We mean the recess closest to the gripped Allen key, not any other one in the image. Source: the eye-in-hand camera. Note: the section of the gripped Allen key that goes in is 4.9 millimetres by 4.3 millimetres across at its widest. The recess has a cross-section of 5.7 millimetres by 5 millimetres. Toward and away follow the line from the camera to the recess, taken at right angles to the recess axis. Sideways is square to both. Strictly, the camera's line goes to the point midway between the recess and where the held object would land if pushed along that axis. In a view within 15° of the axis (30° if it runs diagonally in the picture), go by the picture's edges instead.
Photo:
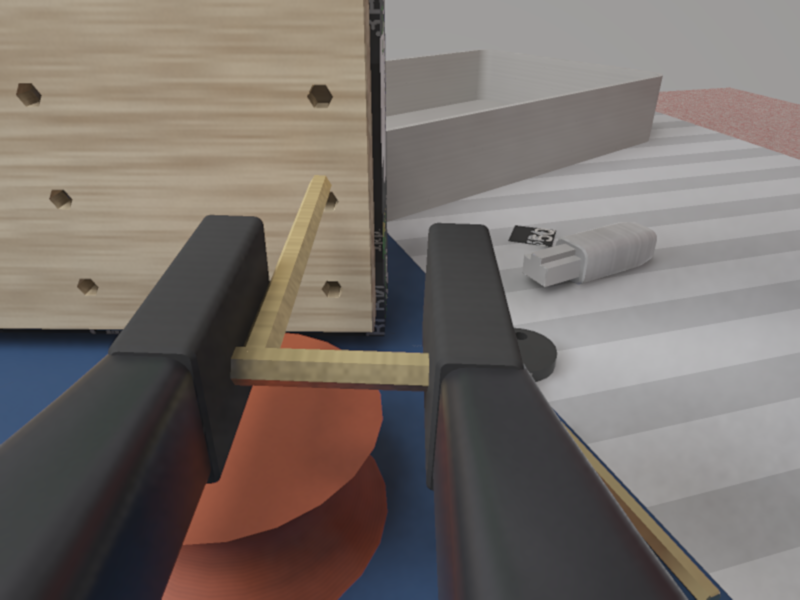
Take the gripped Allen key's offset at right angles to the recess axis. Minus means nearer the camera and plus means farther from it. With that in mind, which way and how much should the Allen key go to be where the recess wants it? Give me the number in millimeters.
+5.9 mm

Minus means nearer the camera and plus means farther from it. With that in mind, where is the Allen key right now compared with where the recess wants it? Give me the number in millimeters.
-5.9 mm

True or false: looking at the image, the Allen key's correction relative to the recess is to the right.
True

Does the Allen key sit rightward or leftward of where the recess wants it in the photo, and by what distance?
Leftward, 2.6 mm

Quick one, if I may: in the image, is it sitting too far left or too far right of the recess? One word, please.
left

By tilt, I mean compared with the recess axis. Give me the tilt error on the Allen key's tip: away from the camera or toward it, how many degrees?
Toward the camera, 2°

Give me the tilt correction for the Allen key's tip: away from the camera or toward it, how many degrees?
Away from the camera, 2°

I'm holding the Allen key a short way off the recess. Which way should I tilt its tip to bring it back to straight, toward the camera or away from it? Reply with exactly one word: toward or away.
away
